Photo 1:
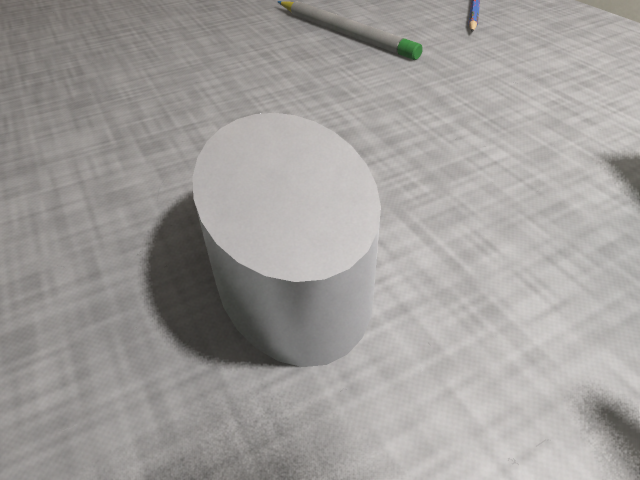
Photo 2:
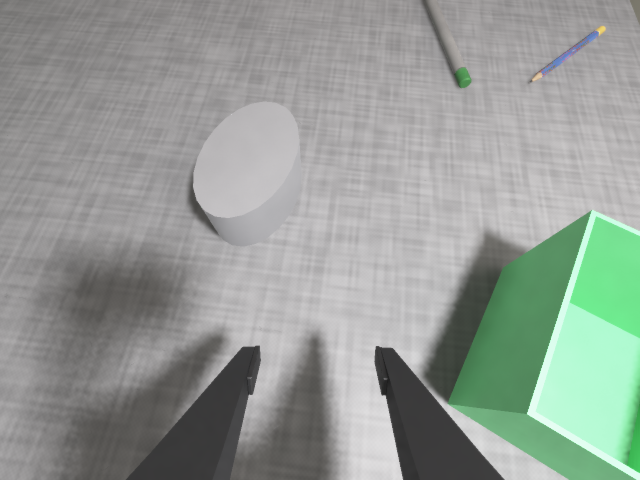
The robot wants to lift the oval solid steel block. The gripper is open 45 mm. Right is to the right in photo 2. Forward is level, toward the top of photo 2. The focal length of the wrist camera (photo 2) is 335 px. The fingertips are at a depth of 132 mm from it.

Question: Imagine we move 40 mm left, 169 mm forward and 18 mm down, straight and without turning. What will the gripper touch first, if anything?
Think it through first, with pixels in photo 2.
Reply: Path of the gripper's tip: (317, 353) to (256, 81)
Height above the table: 83 mm to 65 mm
Nothing is in the way.
Answer: Nothing

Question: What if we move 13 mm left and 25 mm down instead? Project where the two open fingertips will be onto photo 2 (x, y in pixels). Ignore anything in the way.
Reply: (241, 358) and (338, 358)

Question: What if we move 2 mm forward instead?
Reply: (260, 346) and (374, 347)

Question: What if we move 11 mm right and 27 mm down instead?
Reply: (292, 358) and (388, 359)

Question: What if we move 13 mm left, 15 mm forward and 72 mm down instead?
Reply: (259, 339) and (333, 339)
